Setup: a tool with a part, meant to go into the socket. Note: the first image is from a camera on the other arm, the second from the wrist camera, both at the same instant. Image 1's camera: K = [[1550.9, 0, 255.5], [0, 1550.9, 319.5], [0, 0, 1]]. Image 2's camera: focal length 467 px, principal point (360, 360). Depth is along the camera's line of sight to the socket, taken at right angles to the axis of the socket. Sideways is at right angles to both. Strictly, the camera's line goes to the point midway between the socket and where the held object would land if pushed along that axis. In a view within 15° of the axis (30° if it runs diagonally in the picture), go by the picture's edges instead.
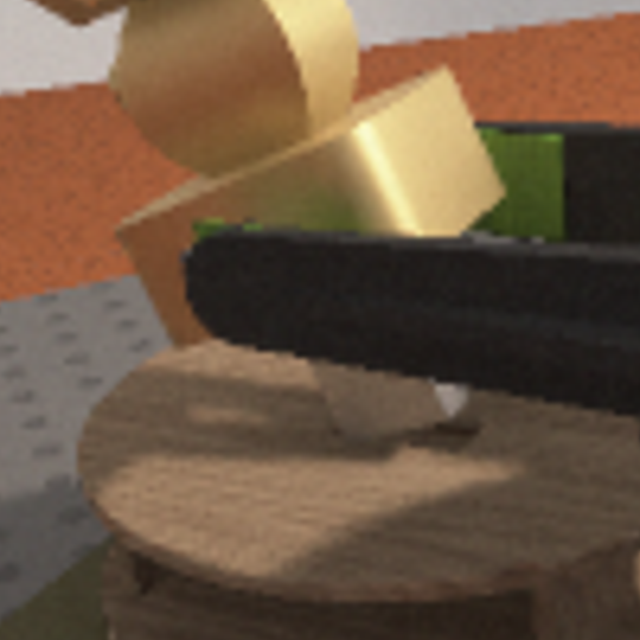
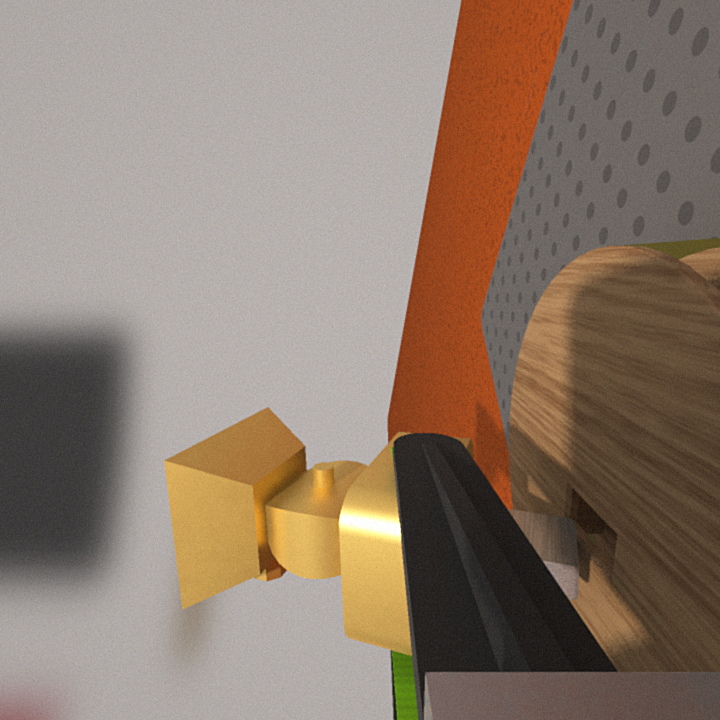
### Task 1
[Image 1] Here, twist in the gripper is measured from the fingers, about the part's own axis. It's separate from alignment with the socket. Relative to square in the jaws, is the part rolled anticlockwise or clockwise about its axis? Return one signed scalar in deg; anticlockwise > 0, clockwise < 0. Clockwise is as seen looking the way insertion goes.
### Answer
0
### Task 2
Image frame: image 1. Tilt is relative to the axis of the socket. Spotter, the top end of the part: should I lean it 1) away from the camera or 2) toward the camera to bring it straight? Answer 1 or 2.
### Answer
2
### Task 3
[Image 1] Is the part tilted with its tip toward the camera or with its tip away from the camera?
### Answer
It's tilted 9° with its tip toward the camera.
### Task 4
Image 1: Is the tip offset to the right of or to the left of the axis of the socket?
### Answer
Right
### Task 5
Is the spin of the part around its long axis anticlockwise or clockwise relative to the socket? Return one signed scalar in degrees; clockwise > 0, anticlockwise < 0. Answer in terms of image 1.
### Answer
0
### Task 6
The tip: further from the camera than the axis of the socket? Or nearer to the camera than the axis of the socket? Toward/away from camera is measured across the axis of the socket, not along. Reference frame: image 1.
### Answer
Nearer
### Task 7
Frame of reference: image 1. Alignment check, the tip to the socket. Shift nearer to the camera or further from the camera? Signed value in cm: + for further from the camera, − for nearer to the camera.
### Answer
0.58
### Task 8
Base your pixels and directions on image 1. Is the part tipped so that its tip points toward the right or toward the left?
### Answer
Its tip points toward the right.
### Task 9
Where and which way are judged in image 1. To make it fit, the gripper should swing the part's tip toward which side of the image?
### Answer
Left
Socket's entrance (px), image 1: (404, 426)
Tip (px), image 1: (409, 421)
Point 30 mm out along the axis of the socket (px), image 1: (388, 245)
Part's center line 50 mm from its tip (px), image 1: (265, 121)
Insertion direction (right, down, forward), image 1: [0.12, 0.92, 0.37]
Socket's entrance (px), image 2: (587, 528)
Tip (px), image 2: (576, 556)
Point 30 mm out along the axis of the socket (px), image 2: (453, 528)
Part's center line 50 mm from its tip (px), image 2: (363, 519)
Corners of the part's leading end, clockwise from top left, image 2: (574, 520), (579, 566), (577, 598), (573, 548)
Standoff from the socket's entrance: 0.36 cm
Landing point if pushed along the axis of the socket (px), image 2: (592, 556)
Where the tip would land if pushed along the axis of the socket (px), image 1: (411, 443)
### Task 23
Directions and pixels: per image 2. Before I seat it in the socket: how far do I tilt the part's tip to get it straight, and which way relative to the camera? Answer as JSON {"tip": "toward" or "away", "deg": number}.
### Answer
{"tip": "away", "deg": 19}
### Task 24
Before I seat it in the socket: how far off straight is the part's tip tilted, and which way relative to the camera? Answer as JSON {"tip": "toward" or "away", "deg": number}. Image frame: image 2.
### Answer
{"tip": "toward", "deg": 19}
